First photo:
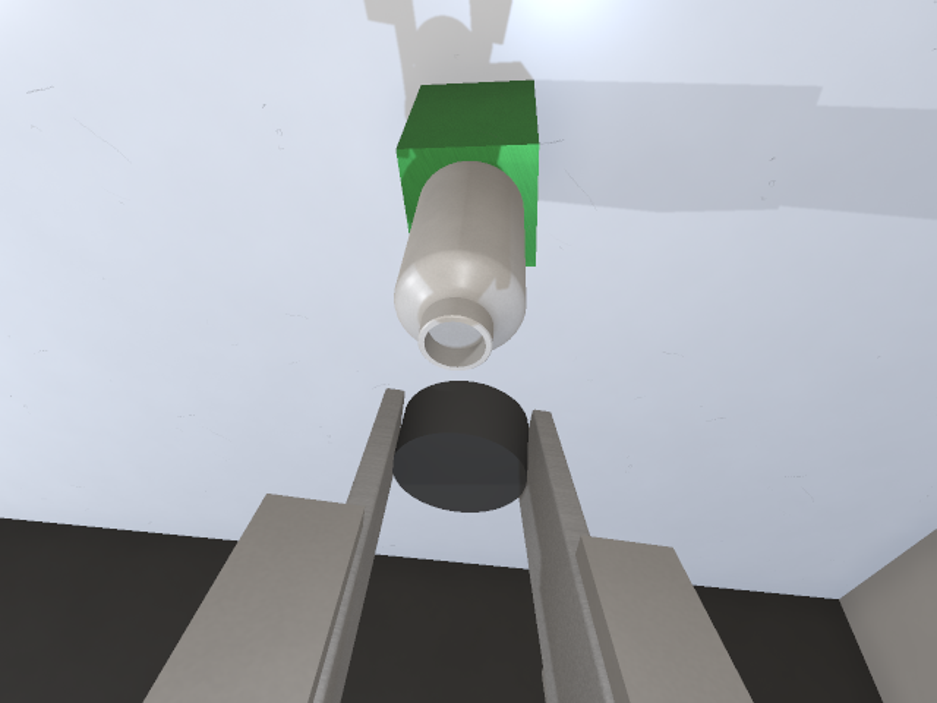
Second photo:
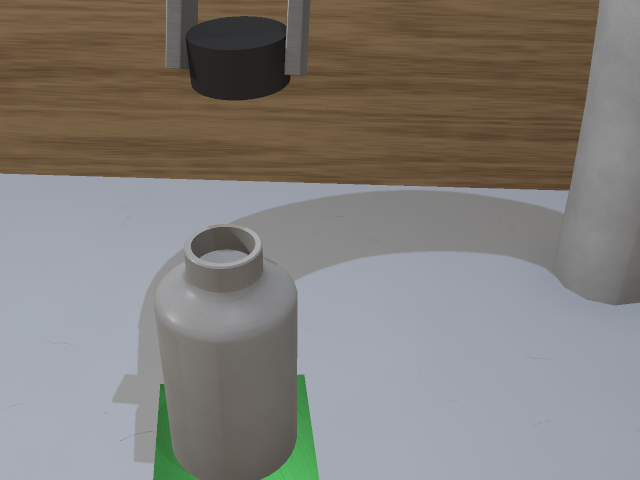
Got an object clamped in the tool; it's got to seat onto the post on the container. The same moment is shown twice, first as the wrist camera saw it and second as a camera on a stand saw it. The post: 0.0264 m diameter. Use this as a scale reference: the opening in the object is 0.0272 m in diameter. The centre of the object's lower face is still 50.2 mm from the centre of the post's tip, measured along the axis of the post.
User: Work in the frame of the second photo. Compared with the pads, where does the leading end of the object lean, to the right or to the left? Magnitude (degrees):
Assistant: right, 2 degrees

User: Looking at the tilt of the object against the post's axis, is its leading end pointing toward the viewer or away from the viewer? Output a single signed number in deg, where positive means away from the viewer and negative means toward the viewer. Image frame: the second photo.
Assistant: -1

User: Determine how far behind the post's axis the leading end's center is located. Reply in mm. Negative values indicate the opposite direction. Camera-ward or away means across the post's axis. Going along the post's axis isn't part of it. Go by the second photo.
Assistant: 19.1

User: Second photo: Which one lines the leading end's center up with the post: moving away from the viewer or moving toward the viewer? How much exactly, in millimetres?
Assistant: toward, 19.1 mm

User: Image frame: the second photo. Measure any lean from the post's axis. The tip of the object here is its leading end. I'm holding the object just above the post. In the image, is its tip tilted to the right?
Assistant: Yes

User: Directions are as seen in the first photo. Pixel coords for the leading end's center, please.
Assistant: (466, 423)

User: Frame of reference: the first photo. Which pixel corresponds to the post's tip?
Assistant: (454, 345)

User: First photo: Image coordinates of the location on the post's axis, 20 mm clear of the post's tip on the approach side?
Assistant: (449, 387)

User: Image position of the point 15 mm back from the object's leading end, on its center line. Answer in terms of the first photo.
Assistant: (459, 472)

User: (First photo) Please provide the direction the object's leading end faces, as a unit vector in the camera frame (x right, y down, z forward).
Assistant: [0.10, -0.67, 0.73]

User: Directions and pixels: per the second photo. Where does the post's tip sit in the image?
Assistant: (223, 244)

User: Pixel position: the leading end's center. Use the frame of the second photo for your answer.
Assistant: (241, 80)

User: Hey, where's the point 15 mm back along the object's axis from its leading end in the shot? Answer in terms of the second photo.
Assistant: (237, 35)

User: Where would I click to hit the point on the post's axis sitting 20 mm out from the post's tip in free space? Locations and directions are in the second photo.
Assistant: (220, 193)

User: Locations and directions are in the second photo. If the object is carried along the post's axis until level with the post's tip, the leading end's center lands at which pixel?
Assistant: (246, 212)

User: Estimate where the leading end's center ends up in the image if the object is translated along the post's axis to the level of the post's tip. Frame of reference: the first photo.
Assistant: (476, 301)

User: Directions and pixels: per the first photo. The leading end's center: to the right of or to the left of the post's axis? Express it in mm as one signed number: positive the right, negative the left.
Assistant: 5.6

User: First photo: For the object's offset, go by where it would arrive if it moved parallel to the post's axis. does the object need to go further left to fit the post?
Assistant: yes

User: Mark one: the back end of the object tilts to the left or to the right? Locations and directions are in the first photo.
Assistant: left

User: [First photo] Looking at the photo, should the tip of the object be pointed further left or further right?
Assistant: It should be pointed further left.
